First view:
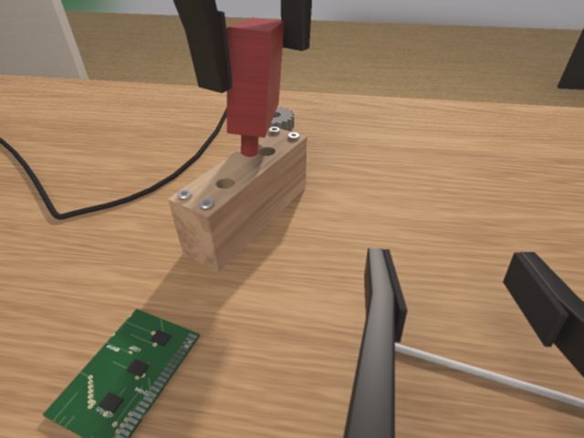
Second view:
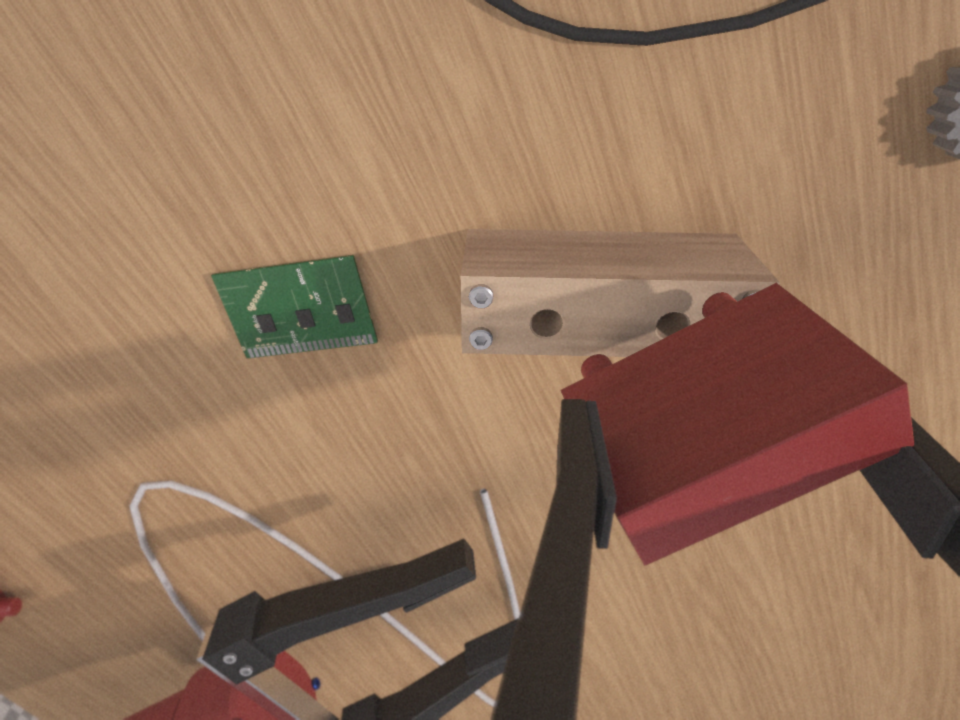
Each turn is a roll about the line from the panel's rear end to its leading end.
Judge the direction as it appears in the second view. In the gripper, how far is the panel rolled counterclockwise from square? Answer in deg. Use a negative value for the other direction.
+27

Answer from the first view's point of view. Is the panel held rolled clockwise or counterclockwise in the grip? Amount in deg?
counterclockwise, 27 degrees

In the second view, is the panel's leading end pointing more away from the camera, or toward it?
away

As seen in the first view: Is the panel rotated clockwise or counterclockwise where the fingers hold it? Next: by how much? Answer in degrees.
counterclockwise, 27 degrees

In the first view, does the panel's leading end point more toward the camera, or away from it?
away
